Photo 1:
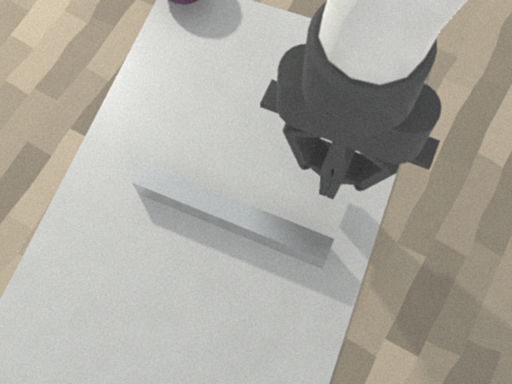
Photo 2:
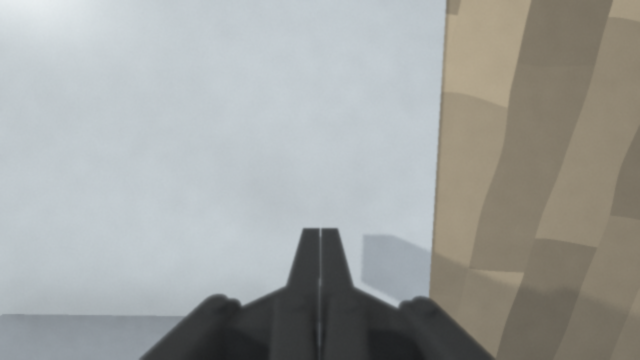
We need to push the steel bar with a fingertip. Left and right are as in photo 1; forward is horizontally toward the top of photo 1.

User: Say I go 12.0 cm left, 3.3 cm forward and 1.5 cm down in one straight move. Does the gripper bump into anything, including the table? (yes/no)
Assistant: no
